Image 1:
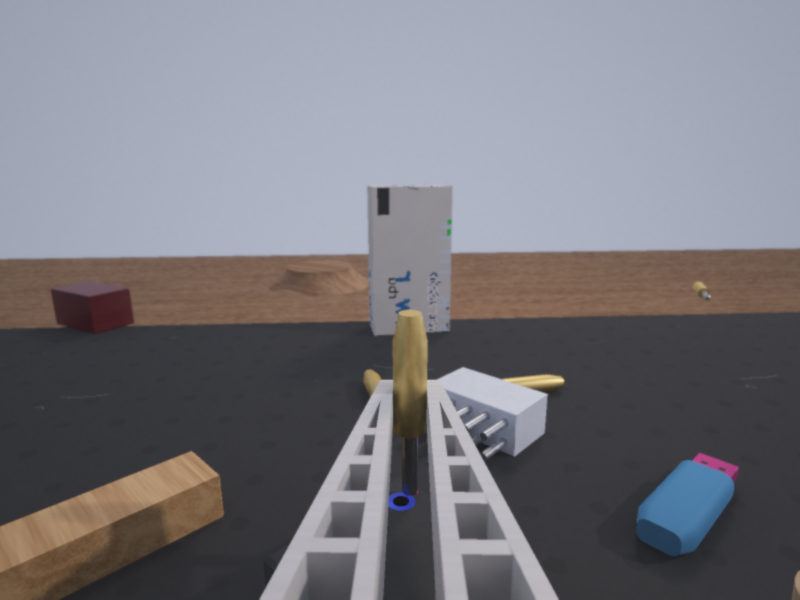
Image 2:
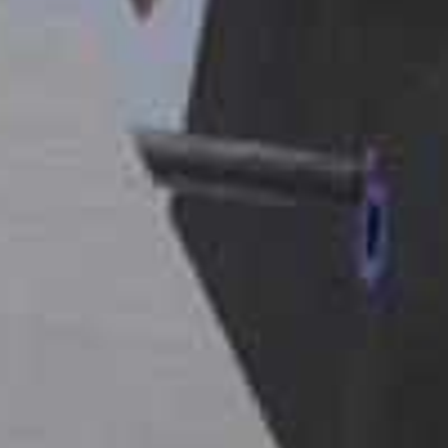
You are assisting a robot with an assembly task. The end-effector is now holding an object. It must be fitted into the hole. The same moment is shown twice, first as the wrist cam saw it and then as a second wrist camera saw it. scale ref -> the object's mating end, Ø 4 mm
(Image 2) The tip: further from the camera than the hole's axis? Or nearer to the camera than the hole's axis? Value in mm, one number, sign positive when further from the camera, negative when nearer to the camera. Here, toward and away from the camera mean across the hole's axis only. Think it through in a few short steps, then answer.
Image 2: tip at (357, 187), hole at (372, 231)
Image 1: tip at (409, 492), hole at (400, 501)
Let g be the gap along the axis, d the offset away from image 2's camera, and s the offset downward in image 2
s ≈ -2.9 mm
In image 2 it looks 1.3 mm out along the axis: 0.97 g + 0.25 d = 1.3
In image 1 it looks 2.3 mm across the axis (right is positive): -0.45 d - 0.89 s = 2.3
Solving: g = 1.2 mm, d = 0.6 mm
Answer: 0.6
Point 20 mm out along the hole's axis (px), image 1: (400, 430)
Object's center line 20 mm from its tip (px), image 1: (409, 422)
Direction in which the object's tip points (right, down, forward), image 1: [0.00, 0.97, 0.25]
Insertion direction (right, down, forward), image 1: [0.00, 0.97, 0.25]
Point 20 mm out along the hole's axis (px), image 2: (90, 190)
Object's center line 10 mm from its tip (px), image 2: (217, 166)
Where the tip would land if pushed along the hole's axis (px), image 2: (374, 189)
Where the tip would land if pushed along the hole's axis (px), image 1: (409, 496)
